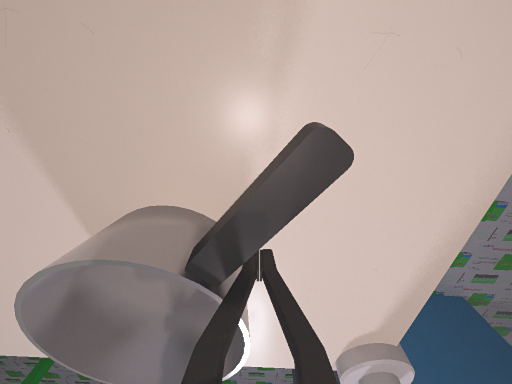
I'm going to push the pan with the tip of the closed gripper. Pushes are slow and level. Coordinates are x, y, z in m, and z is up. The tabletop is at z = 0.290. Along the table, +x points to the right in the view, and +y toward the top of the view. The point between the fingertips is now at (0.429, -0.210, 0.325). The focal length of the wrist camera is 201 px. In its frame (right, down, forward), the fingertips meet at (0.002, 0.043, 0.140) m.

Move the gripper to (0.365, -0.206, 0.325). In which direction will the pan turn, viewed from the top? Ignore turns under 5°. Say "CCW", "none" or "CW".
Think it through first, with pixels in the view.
The push goes from (259, 254) to (166, 248).
In the view, it goes mostly left.
The center of mass is at (168, 283). Projected to the push's height, it's at (164, 293).
The push's line passes above the center of mass.
Pushing left, above the center of mass, turns it counterclockwise.
Answer: CCW

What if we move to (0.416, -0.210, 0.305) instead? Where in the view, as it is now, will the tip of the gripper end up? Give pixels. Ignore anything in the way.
(242, 236)

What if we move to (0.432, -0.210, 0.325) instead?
(264, 254)

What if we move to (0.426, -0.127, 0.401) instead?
(246, 208)
